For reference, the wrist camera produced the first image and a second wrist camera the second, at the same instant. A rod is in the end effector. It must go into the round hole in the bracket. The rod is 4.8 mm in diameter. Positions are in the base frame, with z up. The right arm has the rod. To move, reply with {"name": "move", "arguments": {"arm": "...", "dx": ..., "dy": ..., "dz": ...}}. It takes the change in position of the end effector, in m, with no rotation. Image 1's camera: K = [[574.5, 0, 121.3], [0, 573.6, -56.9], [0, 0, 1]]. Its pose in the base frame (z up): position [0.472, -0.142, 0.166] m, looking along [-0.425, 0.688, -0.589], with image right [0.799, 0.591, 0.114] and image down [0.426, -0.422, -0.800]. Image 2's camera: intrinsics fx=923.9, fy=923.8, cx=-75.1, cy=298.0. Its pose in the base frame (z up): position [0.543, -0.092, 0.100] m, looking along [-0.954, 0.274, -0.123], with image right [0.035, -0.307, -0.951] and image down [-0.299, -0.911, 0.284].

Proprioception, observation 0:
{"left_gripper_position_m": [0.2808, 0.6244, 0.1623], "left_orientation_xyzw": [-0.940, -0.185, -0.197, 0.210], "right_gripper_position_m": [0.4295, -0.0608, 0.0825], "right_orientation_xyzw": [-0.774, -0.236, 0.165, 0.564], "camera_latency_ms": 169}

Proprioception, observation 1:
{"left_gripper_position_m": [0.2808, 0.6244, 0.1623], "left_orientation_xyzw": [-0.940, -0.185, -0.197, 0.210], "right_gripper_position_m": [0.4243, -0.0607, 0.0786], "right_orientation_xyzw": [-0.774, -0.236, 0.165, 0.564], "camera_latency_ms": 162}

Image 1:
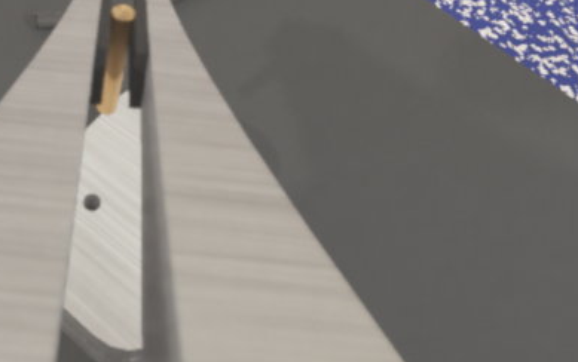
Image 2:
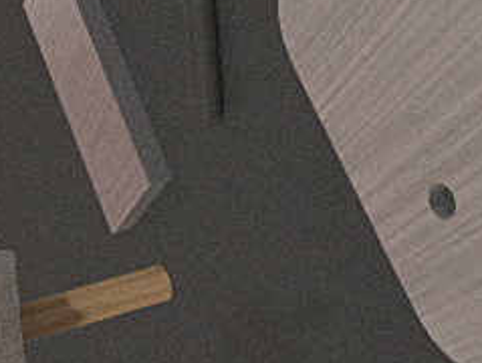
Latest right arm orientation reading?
[-0.774, -0.236, 0.165, 0.564]

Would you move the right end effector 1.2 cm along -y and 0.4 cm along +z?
{"name": "move", "arguments": {"arm": "right", "dx": 0.0000, "dy": -0.0120, "dz": 0.0040}}
